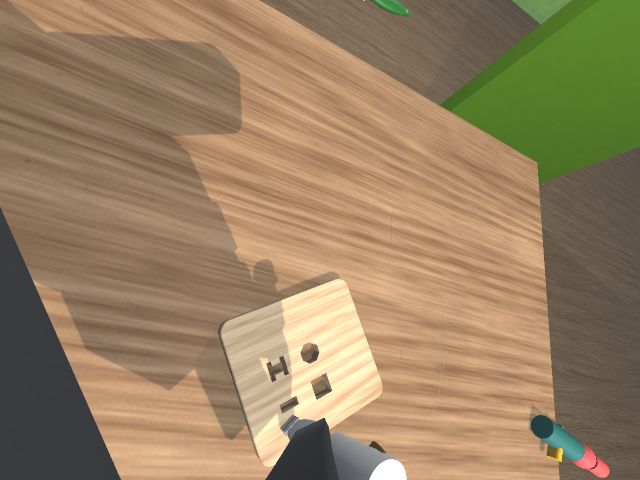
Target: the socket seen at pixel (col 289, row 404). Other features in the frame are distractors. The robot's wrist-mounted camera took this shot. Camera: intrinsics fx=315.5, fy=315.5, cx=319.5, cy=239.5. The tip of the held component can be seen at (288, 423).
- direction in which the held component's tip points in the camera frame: [-0.31, 0.37, 0.88]
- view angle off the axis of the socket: 24°
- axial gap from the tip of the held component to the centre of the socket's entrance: 1 mm
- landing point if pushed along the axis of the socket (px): (287, 423)
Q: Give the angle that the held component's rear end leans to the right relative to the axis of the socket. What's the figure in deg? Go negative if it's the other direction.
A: -7
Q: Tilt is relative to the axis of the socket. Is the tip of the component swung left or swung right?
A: It's swung right.
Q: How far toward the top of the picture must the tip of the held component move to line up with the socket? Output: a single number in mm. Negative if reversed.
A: 7
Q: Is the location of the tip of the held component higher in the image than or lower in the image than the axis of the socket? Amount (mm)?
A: 7 mm lower
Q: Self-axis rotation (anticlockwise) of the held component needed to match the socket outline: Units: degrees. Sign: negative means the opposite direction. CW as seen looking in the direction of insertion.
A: -18
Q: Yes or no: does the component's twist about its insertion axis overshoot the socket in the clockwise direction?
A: No
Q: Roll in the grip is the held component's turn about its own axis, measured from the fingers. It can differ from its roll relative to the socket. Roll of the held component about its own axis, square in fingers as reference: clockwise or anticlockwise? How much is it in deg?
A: 12° anticlockwise
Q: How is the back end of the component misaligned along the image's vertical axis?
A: Tilted up
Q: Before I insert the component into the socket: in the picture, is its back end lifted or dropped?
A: Lifted
